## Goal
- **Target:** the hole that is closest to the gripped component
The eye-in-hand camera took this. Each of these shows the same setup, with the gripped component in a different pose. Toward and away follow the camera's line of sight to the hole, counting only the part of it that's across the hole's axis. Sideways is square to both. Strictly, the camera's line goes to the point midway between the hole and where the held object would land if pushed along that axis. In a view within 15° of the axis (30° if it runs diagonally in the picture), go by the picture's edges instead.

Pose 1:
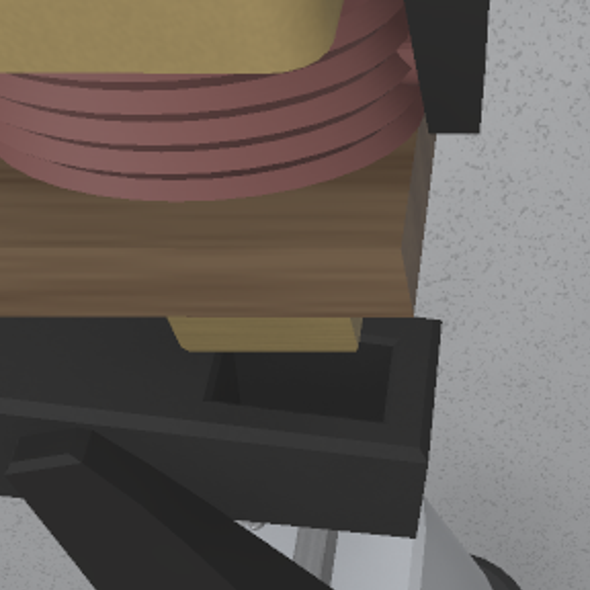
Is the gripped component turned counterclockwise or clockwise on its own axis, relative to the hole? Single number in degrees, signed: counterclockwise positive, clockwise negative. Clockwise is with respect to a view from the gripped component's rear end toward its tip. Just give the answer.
0

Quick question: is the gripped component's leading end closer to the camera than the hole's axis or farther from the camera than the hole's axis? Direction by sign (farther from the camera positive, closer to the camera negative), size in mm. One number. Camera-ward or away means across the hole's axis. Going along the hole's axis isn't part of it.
2.2

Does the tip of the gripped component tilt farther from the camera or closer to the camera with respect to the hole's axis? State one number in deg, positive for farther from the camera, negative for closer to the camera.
-5

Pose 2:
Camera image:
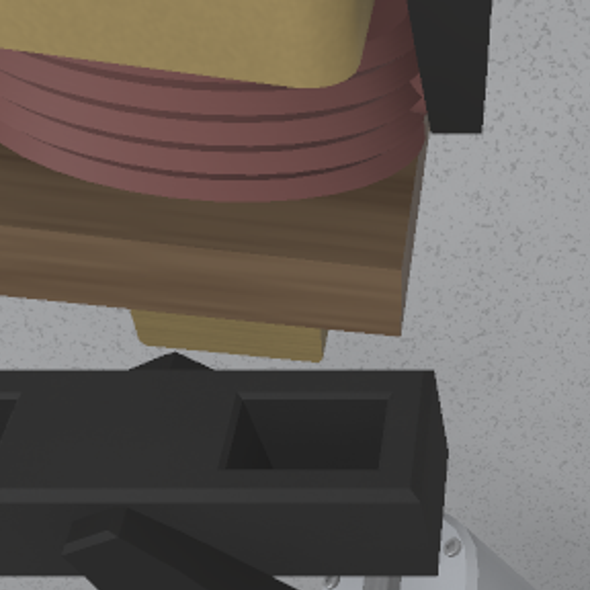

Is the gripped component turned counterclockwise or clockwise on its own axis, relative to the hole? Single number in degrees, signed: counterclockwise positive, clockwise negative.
0

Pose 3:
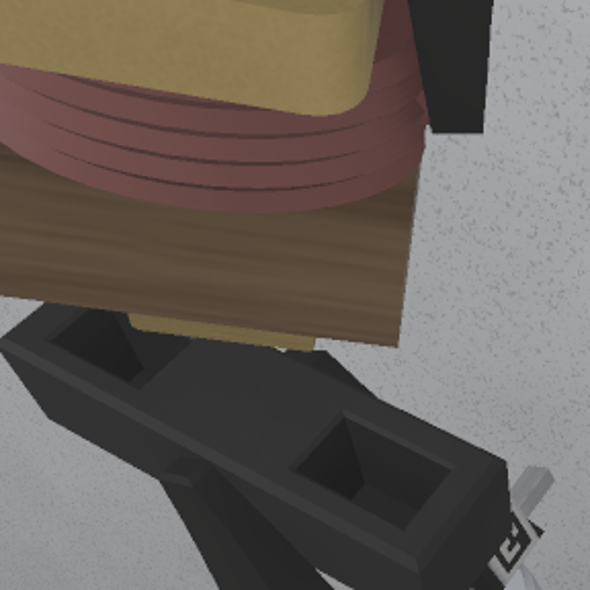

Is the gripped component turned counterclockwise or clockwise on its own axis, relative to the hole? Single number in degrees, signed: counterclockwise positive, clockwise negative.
30

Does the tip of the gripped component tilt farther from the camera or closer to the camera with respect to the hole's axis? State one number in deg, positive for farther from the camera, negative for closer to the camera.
7

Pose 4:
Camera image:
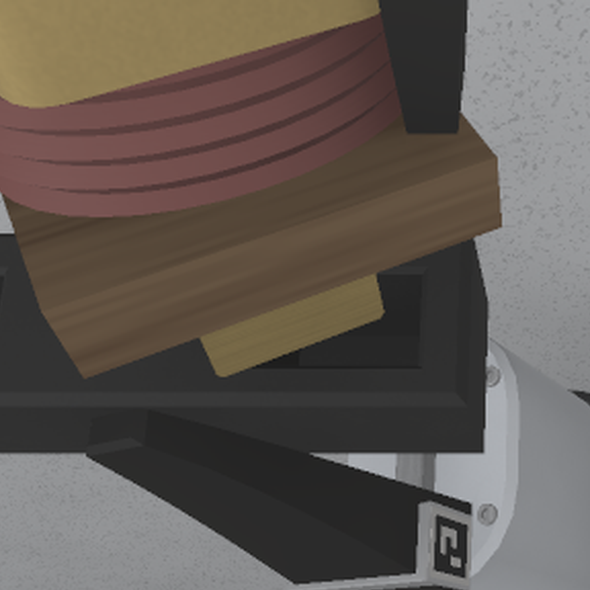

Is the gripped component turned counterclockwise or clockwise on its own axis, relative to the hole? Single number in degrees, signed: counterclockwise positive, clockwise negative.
29

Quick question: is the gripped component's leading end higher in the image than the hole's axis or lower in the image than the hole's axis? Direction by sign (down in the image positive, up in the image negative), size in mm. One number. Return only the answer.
2.0

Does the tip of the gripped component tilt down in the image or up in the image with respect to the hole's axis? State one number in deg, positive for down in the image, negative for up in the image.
20

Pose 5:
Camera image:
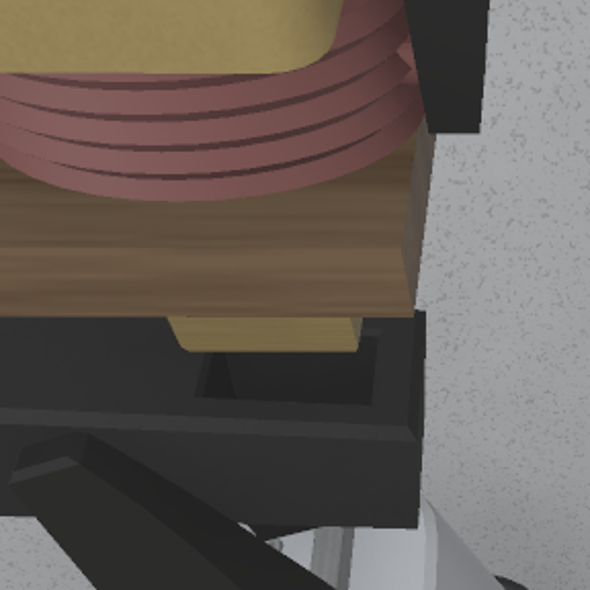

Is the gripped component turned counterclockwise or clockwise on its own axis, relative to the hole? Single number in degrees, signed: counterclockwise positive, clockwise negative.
-2

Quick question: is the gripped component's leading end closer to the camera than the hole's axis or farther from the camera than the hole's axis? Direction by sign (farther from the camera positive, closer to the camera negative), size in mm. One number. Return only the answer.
-2.7

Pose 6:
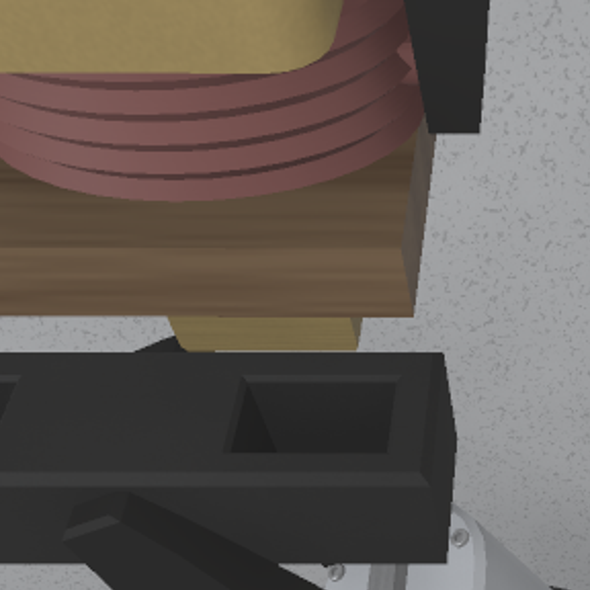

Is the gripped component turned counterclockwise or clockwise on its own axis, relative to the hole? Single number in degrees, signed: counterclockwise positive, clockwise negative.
0

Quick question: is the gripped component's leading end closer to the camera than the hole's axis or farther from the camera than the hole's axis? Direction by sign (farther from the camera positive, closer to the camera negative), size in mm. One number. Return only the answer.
0.0

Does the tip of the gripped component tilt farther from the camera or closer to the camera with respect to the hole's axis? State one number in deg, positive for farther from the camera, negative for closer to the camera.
0

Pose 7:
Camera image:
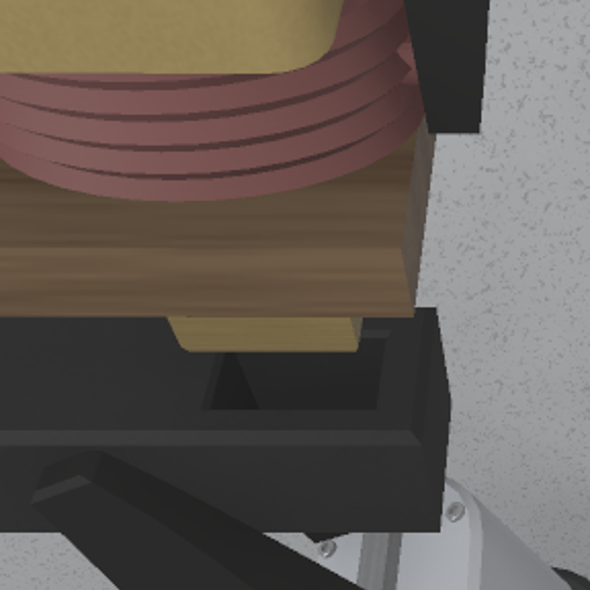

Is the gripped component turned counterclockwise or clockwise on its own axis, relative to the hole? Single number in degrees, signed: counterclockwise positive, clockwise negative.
0

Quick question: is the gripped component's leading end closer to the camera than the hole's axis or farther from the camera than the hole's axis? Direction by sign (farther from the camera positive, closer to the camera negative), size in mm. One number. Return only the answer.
0.0

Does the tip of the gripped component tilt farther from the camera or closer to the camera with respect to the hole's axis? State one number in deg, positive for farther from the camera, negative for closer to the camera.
0

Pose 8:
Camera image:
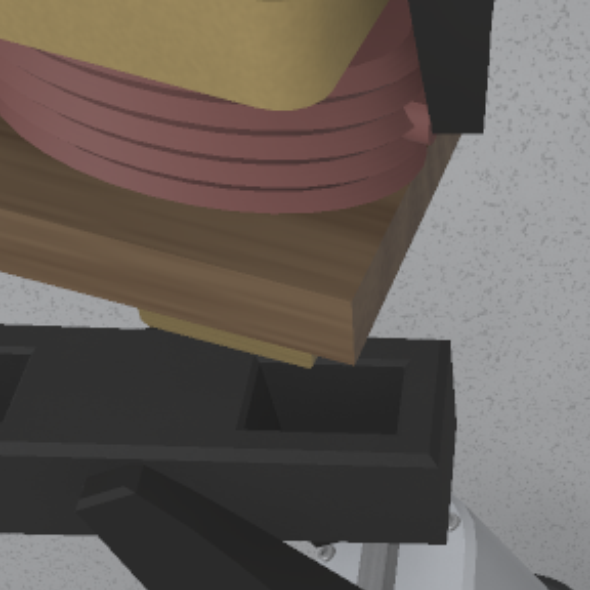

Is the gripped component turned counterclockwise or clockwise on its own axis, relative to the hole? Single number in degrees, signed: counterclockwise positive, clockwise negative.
-12

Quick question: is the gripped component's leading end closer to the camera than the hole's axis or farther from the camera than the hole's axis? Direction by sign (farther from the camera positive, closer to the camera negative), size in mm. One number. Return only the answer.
-3.6

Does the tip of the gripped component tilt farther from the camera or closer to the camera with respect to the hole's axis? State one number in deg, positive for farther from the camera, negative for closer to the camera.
2
